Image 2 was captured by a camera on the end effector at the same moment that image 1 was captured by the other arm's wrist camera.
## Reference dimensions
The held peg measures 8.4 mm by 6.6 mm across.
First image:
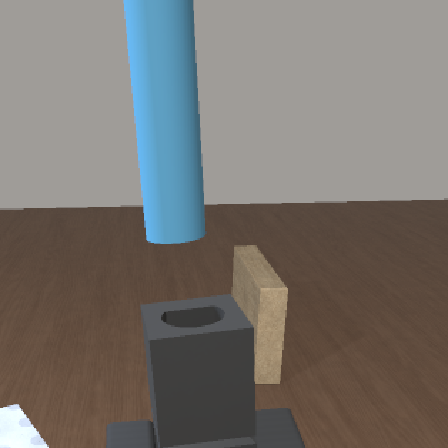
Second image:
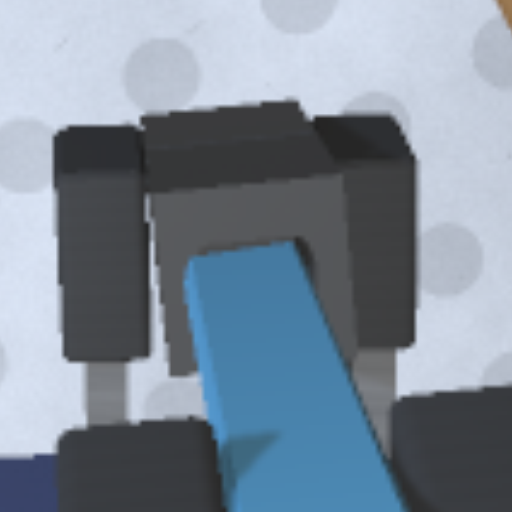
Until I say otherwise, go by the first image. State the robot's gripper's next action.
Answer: Twist the held peg 3° clockwise, as seen from its tail end. Move the held peg 1.6 mm right and 2.4 mm toward the camera. Then slide it straight in.

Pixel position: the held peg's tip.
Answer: (175, 235)

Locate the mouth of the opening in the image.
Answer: (192, 315)

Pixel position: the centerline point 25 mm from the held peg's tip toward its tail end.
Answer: (161, 37)

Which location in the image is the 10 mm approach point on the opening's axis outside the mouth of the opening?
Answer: (188, 247)

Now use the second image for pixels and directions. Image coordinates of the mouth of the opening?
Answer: (255, 277)

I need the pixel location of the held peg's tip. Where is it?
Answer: (246, 283)

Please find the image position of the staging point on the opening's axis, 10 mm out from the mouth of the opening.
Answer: (266, 312)

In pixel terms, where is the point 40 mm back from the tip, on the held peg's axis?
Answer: (306, 488)

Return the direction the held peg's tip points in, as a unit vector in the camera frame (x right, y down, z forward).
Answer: [0.01, -0.18, 0.98]

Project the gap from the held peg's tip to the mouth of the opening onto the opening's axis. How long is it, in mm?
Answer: 11.2 mm

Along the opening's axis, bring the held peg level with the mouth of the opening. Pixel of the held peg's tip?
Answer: (234, 245)

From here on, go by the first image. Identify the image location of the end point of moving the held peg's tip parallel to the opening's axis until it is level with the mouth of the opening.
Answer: (181, 310)

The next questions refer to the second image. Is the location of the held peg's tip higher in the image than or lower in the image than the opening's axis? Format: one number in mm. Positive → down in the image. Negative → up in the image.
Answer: -2.4
